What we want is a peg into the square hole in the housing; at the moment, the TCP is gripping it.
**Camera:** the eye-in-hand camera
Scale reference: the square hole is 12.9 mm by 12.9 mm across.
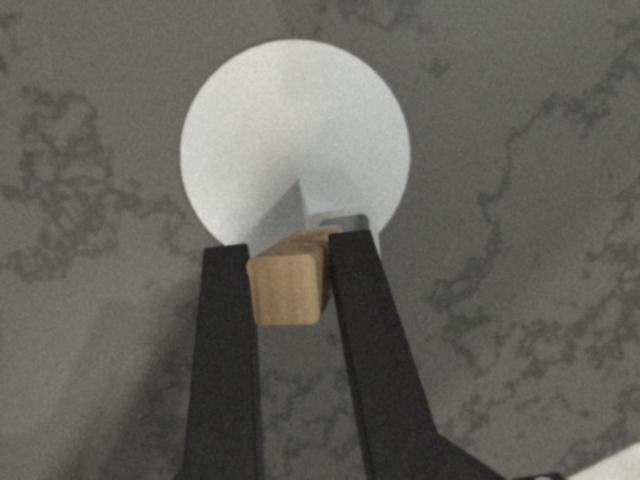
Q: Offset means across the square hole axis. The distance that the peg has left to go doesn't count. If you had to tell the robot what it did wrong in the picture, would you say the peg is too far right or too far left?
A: I'd say it's too far left.

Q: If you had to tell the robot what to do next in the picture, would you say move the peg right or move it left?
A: I'd say move it right.

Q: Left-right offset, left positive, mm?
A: 7.2 mm

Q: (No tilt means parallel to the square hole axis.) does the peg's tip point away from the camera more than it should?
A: yes

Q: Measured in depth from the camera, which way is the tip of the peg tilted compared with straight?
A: Away from the camera

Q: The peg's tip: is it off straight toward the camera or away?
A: Away, by 15°.

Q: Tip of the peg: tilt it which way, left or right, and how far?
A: 11° to the left

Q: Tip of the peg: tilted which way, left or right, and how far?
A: 11° to the right

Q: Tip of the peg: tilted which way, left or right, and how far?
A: 11° to the right

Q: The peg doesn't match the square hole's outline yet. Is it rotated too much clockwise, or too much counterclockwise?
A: It's rotated too much clockwise.

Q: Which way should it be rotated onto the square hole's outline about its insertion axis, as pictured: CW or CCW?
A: CCW

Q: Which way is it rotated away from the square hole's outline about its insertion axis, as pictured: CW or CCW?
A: CW
